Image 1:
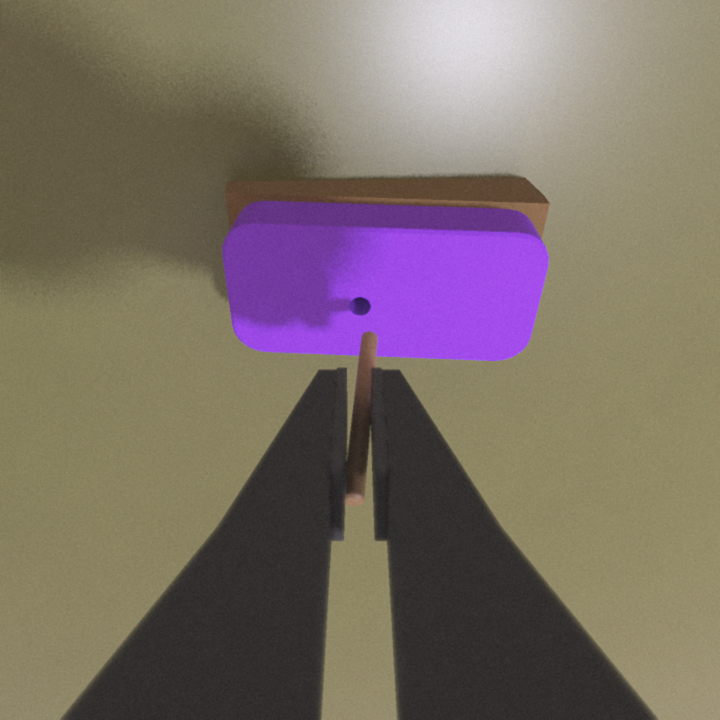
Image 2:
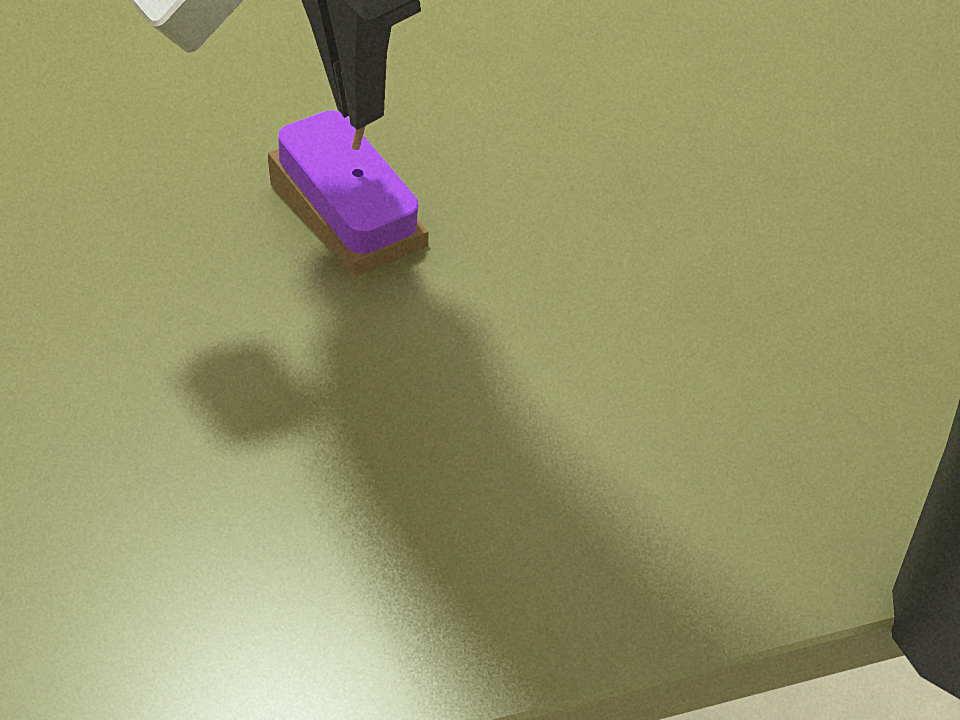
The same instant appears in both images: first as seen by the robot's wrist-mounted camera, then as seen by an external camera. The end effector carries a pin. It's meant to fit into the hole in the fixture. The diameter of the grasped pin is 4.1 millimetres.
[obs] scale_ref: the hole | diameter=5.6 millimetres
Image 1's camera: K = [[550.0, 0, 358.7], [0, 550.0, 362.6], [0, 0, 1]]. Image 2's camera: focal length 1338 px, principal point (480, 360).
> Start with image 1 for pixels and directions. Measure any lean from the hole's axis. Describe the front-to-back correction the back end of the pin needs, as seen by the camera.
Leaning toward the camera

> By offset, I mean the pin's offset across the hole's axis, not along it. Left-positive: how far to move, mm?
2.9 mm

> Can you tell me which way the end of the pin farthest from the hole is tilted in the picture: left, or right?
Left

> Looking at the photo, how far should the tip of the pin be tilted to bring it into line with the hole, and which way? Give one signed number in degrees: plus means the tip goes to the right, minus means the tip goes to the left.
-2°

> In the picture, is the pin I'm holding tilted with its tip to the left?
No
